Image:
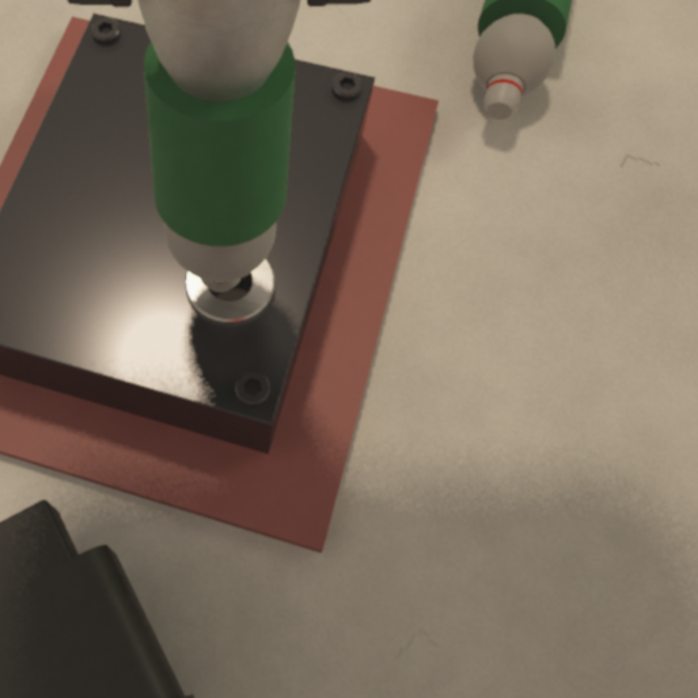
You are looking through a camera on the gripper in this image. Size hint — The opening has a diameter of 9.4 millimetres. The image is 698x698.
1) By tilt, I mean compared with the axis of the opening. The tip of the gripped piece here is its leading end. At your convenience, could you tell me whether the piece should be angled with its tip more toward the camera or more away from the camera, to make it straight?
Away

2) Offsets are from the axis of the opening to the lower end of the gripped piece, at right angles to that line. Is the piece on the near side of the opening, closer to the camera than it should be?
Yes

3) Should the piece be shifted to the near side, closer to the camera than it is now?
No

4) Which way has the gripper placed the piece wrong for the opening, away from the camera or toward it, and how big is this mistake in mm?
Toward the camera, 2.5 mm.

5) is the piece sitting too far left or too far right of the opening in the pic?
too far left

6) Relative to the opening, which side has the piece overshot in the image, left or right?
Left
